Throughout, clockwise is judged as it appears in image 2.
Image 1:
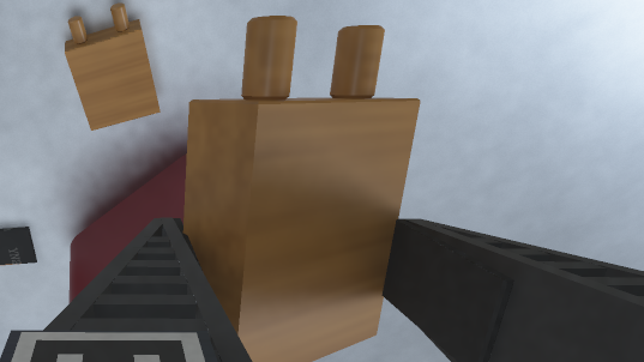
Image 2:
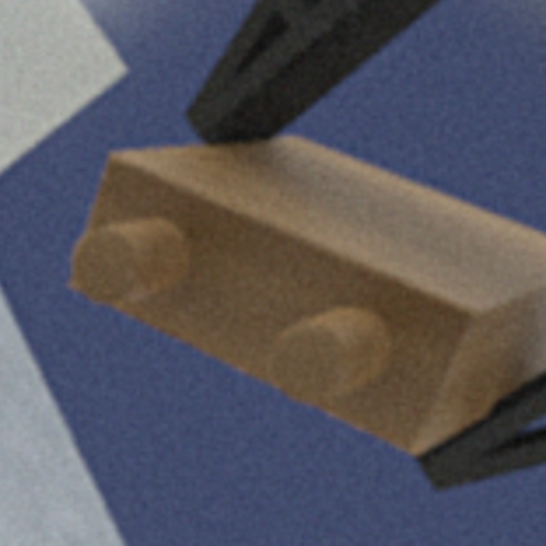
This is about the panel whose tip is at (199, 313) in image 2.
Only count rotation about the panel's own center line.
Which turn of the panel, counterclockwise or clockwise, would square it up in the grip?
Clockwise
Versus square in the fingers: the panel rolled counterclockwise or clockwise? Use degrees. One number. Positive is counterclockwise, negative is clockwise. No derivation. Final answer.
32
